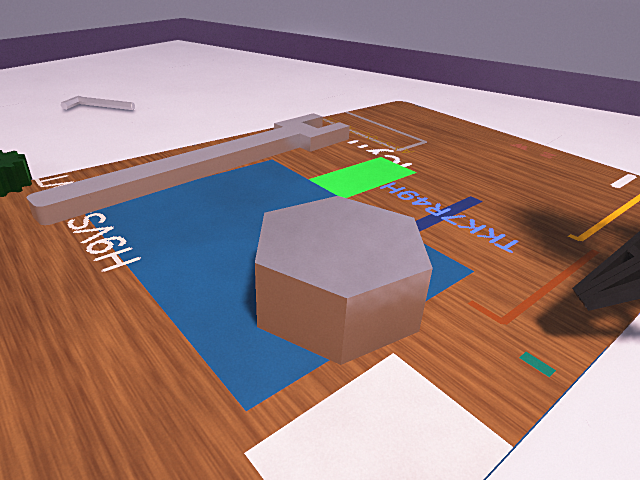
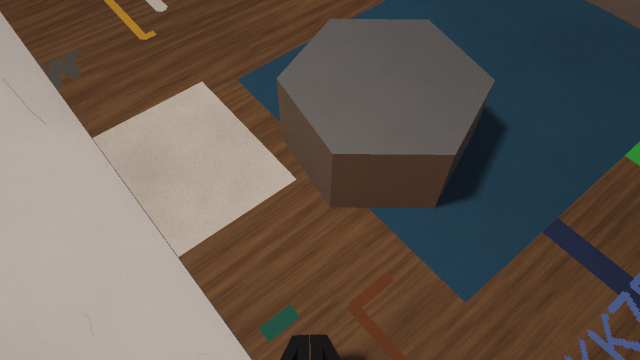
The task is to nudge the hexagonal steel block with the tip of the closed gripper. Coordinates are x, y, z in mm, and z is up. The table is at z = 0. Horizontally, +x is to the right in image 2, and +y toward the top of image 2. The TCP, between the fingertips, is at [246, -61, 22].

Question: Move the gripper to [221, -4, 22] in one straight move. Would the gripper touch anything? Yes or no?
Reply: No
